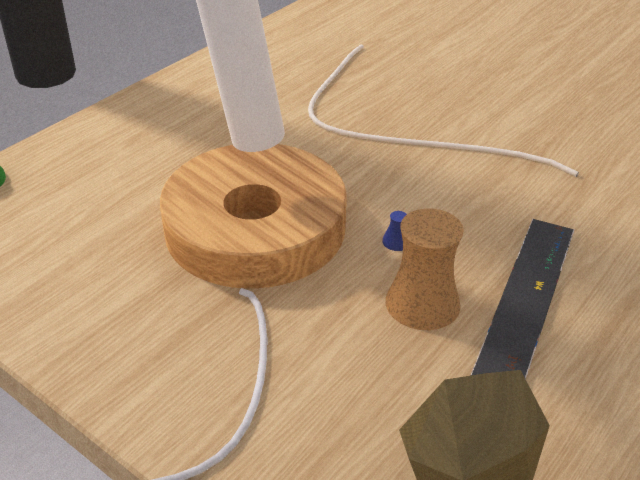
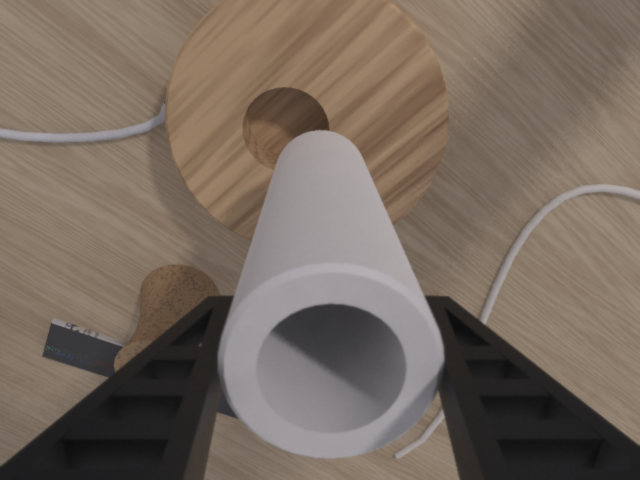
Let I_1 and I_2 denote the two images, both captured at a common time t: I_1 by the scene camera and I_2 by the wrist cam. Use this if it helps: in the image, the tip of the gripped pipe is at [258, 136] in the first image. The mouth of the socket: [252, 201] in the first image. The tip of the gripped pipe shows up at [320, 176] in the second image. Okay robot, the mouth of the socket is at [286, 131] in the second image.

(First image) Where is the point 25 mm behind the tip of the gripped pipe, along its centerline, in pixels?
[250, 102]
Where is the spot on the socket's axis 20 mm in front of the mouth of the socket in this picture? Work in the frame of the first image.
[250, 176]
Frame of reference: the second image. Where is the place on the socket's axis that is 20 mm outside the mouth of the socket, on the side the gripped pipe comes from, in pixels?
[283, 146]
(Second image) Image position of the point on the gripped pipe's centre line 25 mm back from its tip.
[321, 193]
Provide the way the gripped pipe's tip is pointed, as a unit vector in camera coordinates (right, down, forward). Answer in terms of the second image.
[-0.01, -0.34, 0.94]
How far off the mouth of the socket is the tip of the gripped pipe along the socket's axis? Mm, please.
40.3 mm
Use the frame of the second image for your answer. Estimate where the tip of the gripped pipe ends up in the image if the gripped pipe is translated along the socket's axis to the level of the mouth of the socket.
[320, 142]
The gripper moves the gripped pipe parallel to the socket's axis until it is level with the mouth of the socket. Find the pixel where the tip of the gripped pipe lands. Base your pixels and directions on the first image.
[261, 187]
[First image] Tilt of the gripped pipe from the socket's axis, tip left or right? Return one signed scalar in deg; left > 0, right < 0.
-9
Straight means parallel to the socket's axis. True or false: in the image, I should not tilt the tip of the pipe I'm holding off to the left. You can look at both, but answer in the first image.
False
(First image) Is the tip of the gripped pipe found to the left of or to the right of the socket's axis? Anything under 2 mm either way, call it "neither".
right
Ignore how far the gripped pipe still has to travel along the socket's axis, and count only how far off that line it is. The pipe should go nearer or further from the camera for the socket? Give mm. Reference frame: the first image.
Nearer, 14.5 mm.
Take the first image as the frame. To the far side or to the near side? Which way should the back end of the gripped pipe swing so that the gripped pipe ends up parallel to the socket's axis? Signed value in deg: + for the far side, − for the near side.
-1
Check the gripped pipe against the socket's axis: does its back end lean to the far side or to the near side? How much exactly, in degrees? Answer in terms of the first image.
far side, 1°
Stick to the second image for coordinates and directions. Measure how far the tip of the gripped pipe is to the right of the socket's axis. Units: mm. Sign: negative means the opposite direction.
15.4
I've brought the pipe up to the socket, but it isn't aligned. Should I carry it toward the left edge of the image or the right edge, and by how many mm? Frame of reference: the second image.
The left edge, 15.4 mm
